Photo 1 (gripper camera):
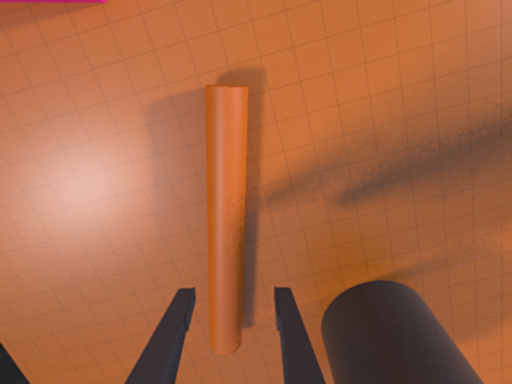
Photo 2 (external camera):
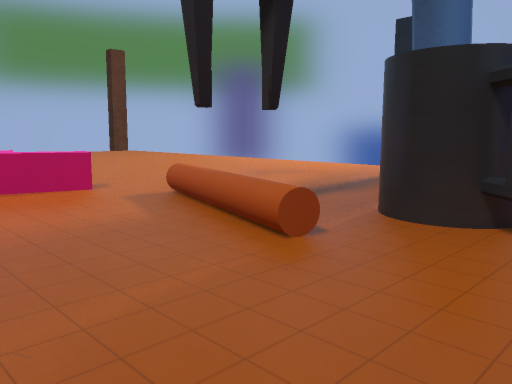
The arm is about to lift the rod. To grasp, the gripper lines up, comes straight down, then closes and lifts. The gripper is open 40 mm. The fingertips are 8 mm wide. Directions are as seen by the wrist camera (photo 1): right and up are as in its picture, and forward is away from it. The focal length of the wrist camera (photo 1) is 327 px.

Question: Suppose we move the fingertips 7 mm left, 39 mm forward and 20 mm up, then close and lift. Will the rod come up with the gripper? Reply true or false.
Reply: false

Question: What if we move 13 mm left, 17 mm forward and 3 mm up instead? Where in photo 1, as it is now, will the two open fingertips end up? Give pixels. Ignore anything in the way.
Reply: (179, 278) and (250, 278)

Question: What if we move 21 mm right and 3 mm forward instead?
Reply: (237, 291) and (314, 290)
